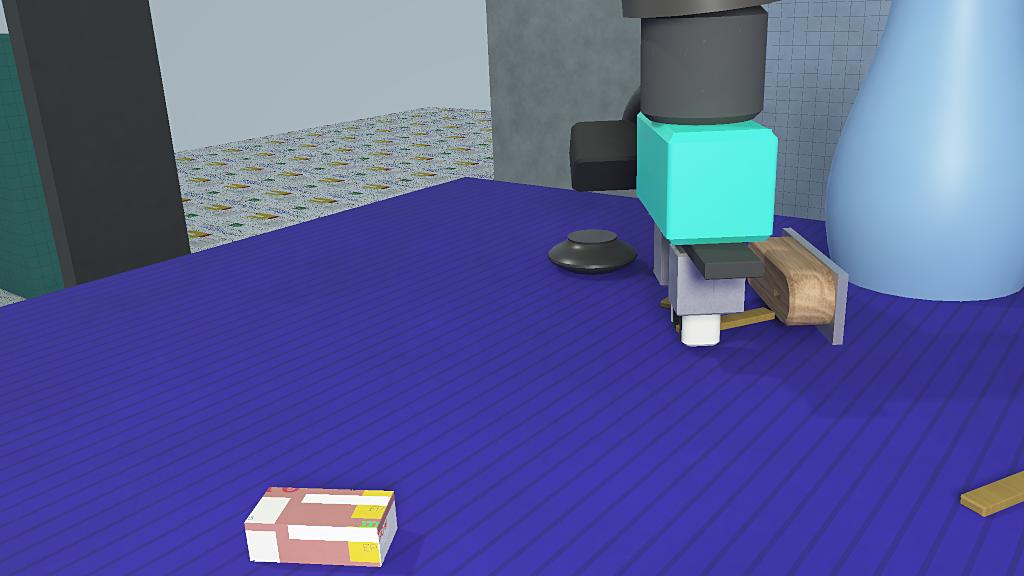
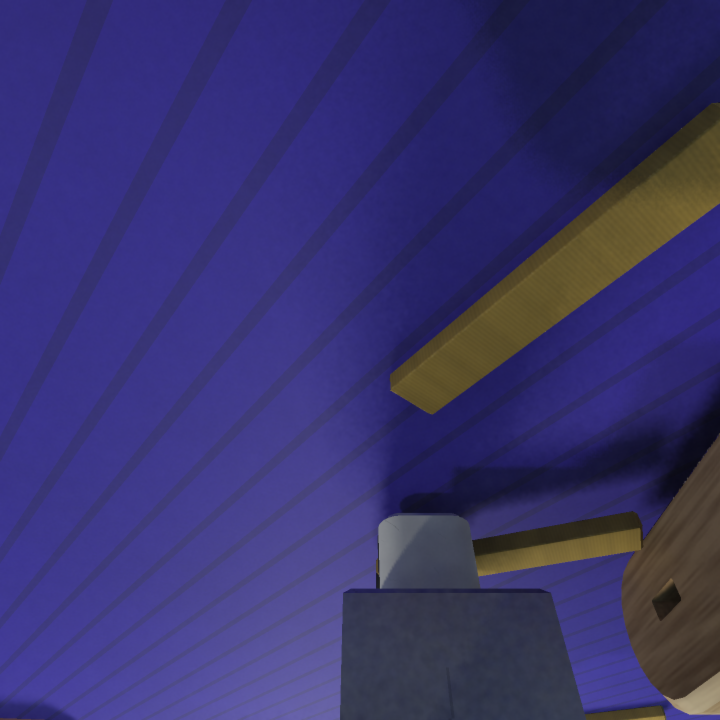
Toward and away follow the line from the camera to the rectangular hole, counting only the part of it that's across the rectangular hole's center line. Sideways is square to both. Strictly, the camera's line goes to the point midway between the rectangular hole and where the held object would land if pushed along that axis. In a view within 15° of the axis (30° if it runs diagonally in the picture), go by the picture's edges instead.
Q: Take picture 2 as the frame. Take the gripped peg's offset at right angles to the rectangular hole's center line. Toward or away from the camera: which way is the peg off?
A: Away from the camera
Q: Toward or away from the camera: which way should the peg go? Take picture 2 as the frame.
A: Toward the camera
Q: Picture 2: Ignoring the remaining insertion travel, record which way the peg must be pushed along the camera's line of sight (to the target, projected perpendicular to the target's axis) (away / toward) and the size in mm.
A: Toward, 1 mm
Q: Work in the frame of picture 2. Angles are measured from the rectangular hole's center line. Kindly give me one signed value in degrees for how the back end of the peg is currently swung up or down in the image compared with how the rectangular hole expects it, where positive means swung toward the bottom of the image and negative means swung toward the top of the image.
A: +9°
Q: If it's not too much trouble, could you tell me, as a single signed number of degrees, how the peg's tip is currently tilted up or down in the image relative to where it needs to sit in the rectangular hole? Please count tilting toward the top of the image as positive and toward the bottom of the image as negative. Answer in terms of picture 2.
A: +9°
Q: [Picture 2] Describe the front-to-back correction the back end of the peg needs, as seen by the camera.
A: Leaning toward the camera
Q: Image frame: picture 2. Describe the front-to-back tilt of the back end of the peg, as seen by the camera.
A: Leaning away from the camera
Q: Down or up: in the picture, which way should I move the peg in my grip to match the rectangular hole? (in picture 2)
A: down
